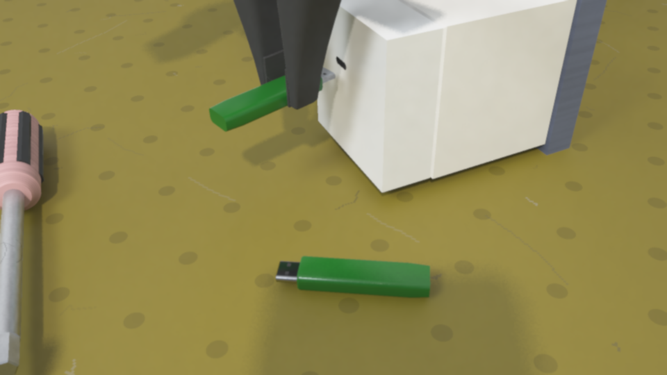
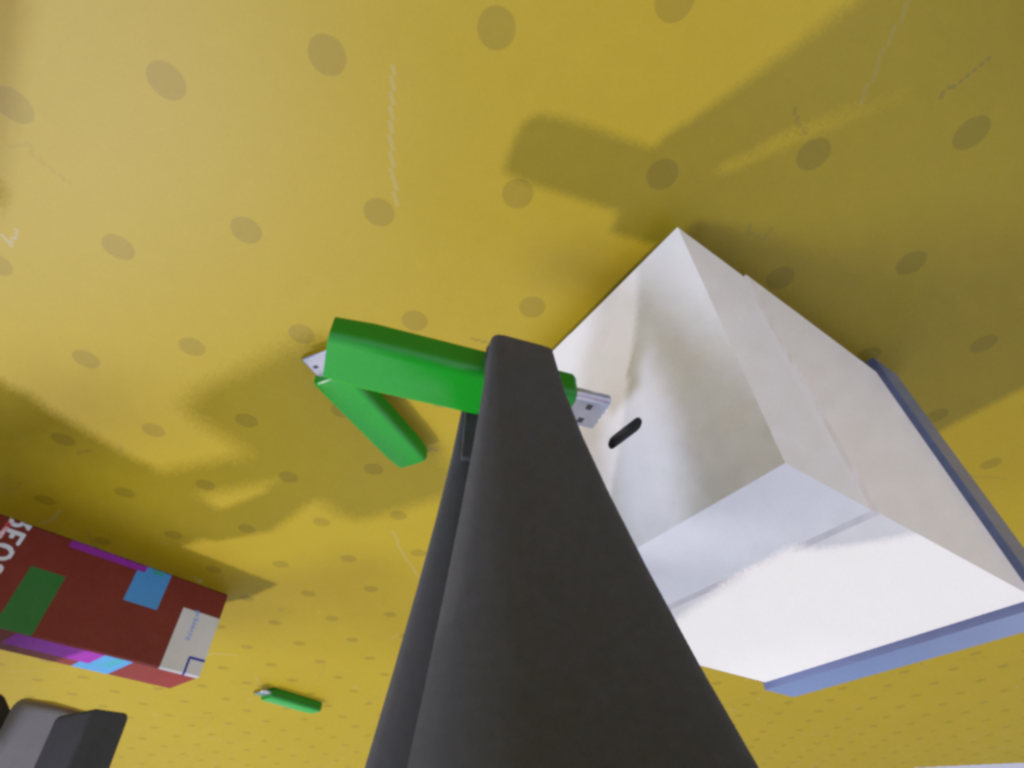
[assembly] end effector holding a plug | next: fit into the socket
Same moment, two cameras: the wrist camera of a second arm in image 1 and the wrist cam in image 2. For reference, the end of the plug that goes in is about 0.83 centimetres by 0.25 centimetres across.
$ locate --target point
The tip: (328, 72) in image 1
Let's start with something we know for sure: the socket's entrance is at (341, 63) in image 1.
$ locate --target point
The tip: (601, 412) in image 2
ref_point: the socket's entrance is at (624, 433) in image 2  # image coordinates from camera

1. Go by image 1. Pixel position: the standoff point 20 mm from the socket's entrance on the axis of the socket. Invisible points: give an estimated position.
(289, 74)

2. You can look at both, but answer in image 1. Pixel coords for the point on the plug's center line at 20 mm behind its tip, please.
(284, 91)

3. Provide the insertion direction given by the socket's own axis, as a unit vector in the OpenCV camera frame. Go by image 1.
[0.91, -0.27, 0.32]

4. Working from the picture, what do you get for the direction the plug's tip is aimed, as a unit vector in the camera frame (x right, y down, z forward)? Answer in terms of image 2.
[0.95, 0.23, 0.23]

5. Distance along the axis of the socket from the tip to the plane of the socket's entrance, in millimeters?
5 mm

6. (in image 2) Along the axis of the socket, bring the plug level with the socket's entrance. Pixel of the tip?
(622, 422)

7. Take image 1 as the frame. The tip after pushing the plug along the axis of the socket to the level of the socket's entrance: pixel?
(341, 69)

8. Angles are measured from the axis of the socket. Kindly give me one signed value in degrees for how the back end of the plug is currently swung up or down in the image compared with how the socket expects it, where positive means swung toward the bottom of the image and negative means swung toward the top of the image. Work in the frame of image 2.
+12°

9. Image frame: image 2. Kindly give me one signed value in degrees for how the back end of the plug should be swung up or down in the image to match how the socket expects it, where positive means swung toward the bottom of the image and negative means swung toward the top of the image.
-12°

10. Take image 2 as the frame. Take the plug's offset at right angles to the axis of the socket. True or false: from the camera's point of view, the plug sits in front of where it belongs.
False

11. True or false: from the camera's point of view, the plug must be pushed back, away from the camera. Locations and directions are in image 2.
False

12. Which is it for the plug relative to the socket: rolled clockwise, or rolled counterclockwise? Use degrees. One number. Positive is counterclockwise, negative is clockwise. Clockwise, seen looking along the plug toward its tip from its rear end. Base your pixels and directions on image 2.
-2

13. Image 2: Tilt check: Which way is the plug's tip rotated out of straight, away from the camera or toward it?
The tip is rotated 11° toward the camera.
